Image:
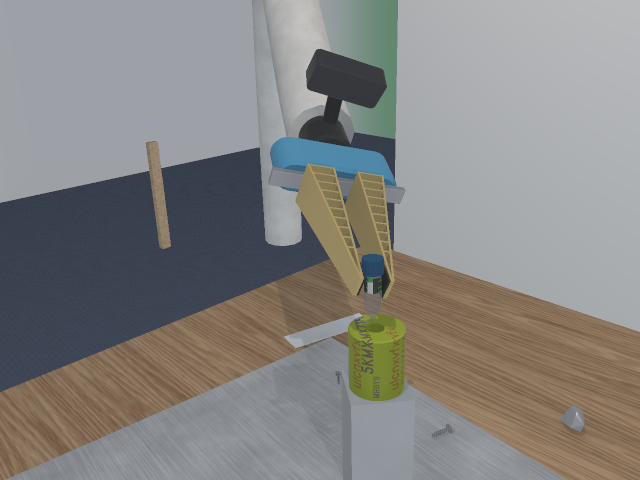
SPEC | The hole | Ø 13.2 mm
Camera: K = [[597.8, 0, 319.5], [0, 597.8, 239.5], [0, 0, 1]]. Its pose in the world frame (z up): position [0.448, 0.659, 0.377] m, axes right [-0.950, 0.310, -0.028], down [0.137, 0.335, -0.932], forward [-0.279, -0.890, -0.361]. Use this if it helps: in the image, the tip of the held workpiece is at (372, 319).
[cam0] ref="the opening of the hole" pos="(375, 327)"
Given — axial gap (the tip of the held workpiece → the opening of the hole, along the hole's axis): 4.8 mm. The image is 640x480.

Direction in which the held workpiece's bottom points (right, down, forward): [0.03, 0.93, 0.36]
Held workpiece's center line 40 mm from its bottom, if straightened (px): (372, 267)
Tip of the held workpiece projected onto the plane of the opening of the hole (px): (372, 325)
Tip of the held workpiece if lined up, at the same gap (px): (375, 321)
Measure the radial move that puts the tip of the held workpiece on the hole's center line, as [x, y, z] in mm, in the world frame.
[-0.5, 4.0, 0.0]
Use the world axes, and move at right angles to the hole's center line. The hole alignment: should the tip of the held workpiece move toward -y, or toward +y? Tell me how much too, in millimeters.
+y, 4.0 mm
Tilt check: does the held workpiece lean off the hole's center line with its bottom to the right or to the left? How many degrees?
0 deg
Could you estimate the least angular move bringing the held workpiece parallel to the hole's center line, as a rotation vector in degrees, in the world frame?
[0, 0, 0]
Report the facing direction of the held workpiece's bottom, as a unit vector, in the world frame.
[0.00, 0.00, -1.00]
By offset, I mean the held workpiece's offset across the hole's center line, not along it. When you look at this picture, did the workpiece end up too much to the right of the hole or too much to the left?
left
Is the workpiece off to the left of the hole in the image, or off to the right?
It's off to the left.
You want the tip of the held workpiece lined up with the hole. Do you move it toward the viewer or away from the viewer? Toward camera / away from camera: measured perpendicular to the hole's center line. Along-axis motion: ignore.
Toward
